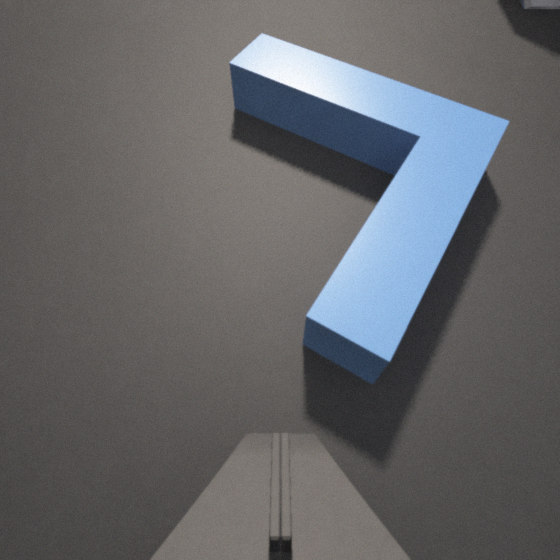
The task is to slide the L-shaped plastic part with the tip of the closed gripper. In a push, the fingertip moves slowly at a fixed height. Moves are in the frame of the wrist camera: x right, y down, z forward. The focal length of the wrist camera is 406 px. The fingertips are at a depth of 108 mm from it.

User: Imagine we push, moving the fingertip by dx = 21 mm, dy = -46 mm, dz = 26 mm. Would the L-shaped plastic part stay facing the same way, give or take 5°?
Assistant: Yes
